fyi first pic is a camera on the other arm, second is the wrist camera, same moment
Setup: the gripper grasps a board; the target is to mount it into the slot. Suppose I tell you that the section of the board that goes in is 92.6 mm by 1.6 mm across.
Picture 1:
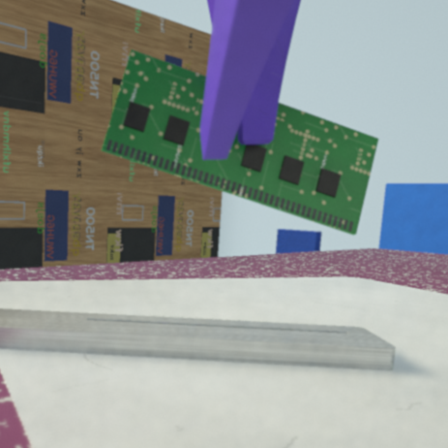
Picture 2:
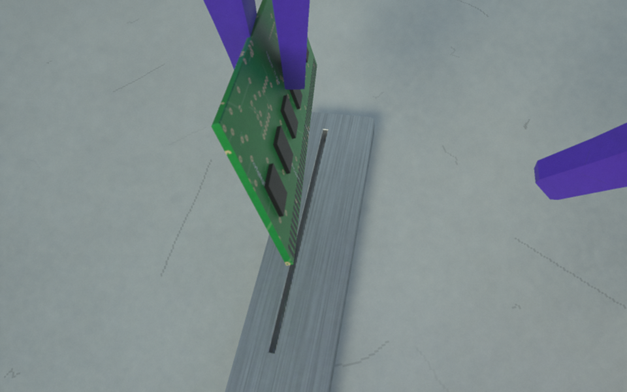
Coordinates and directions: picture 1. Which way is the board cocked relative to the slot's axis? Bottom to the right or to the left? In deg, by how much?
Left, 10.6°
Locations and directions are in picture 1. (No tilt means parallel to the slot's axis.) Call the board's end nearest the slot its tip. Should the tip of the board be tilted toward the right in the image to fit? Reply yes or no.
yes
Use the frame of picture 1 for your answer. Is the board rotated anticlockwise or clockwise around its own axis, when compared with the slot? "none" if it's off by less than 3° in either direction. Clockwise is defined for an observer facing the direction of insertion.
Anticlockwise
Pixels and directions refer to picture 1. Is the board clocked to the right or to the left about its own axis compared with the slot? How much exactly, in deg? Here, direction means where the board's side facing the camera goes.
Right, 11.1°
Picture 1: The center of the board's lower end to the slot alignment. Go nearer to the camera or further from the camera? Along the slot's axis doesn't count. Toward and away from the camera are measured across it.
Further
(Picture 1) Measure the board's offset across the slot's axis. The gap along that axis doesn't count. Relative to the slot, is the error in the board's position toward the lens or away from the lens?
Toward the lens
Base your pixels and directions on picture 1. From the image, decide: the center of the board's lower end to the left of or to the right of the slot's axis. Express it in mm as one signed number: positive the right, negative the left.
2.6
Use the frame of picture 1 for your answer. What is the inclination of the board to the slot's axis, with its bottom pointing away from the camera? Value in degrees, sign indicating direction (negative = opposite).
-18.0
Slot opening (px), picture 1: (215, 325)
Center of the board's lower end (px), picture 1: (231, 194)
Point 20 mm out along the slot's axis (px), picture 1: (219, 270)
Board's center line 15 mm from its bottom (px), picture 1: (242, 152)
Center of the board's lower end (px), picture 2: (305, 140)
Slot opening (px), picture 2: (302, 225)
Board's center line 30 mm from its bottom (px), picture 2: (266, 41)
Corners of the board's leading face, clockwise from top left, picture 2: (312, 69), (317, 68), (294, 256), (287, 257)
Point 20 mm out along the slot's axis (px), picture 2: (295, 195)
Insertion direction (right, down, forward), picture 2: [0.09, 0.54, 0.83]
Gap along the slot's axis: 46.9 mm
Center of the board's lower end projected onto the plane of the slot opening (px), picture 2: (318, 223)
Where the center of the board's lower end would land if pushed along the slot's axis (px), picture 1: (222, 329)
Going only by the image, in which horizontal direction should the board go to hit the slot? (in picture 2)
Leftward
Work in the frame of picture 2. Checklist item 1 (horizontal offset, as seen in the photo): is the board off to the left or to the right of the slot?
Right
